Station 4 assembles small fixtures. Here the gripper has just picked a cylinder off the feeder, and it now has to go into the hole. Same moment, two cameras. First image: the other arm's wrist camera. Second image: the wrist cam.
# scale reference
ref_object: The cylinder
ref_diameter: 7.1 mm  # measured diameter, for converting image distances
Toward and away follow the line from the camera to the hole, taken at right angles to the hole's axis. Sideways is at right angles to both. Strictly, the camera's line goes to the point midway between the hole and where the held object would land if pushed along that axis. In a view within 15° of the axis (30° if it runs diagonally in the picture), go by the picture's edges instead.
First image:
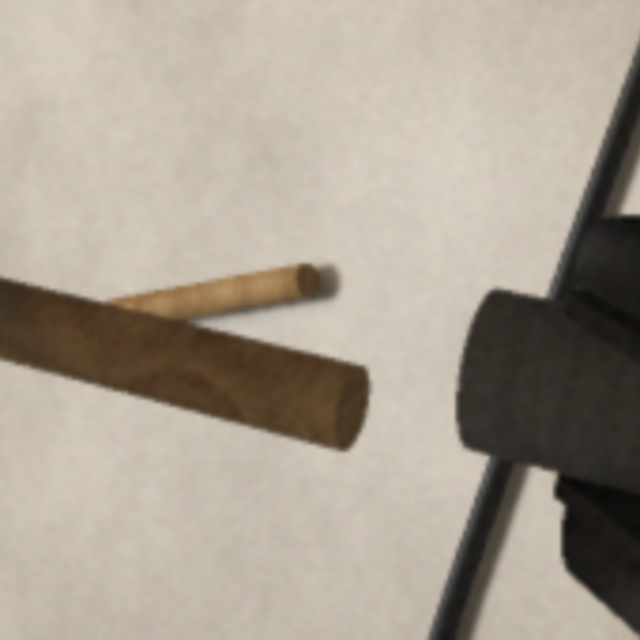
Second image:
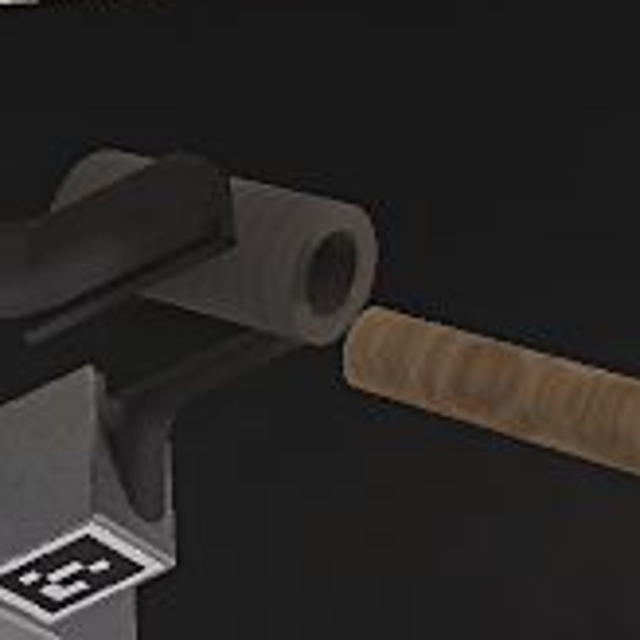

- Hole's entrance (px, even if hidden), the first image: (484, 368)
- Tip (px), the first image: (353, 408)
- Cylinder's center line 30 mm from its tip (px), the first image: (63, 334)
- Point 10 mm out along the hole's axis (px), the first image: (380, 343)
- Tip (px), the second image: (366, 346)
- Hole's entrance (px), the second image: (334, 273)
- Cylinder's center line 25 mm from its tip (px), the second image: (596, 414)
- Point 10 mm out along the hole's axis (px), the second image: (415, 294)
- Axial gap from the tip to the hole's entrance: 9.4 mm
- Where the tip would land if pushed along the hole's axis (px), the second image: (289, 325)
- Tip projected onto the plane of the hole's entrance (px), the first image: (454, 434)
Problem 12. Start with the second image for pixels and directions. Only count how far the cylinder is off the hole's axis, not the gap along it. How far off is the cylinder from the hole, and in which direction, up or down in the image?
5.6 mm down
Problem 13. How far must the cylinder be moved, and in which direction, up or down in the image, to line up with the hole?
5.6 mm up
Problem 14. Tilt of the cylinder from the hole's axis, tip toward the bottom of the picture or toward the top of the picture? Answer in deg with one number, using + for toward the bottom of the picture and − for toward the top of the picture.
-1
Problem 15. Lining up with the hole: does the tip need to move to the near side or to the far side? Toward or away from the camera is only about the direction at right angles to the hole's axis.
Far side
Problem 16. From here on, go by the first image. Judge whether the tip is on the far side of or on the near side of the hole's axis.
Near side
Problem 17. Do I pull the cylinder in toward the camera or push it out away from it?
Push it out away from the camera, 4.7 mm.
